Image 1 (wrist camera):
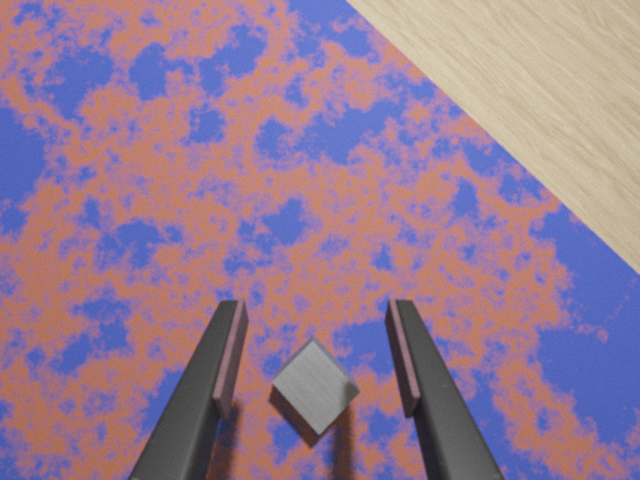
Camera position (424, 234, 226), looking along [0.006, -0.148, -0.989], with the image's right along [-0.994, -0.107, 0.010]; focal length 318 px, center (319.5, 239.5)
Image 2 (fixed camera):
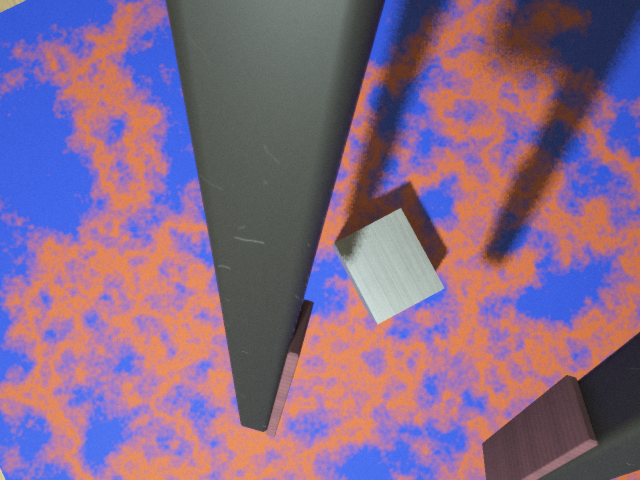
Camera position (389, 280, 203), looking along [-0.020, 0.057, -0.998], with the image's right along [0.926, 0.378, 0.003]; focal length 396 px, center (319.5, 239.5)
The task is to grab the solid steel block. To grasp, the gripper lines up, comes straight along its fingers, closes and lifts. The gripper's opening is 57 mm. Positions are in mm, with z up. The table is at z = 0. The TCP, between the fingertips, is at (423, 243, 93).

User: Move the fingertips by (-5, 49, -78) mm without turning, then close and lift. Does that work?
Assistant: Yes
